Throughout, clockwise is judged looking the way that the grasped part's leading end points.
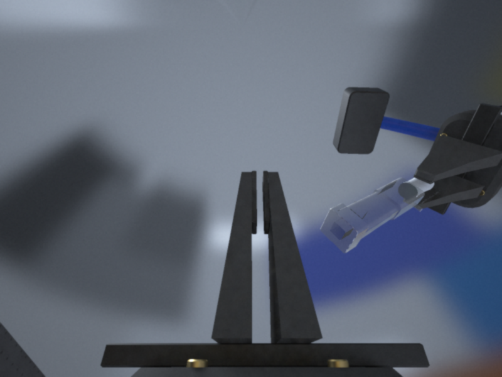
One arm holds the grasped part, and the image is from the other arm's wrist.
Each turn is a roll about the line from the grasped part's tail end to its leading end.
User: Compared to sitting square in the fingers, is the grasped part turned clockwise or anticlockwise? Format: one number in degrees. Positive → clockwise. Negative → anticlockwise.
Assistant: -10.8
